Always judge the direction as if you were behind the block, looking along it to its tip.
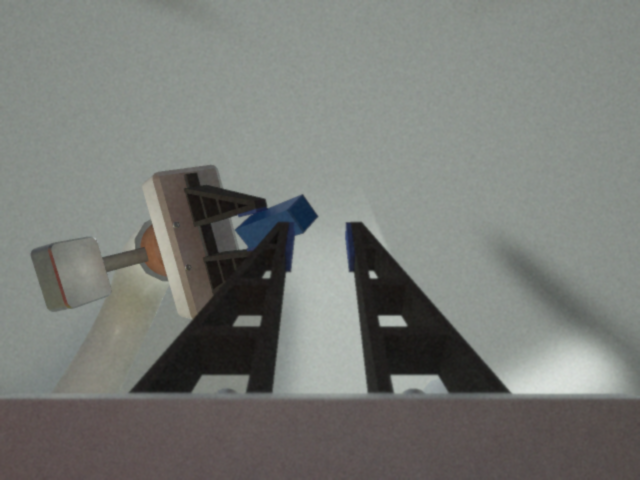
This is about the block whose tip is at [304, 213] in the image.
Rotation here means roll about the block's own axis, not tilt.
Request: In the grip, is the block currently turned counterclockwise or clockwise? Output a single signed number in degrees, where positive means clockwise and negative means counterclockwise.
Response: 25
